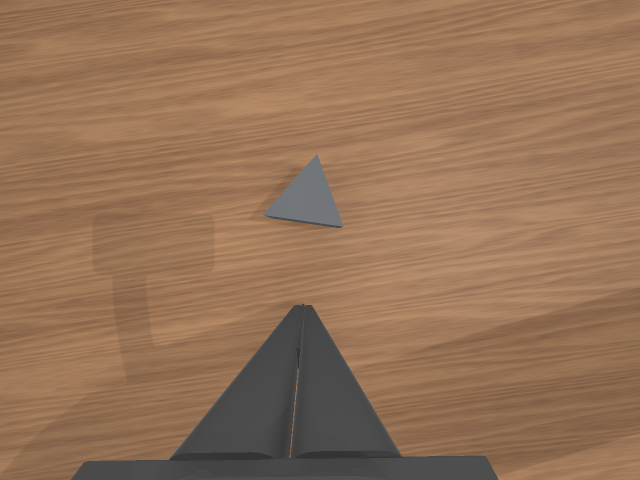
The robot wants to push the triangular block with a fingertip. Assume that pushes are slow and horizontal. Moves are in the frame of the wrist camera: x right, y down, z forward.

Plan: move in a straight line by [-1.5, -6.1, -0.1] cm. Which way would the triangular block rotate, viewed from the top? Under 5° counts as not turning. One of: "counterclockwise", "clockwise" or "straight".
clockwise
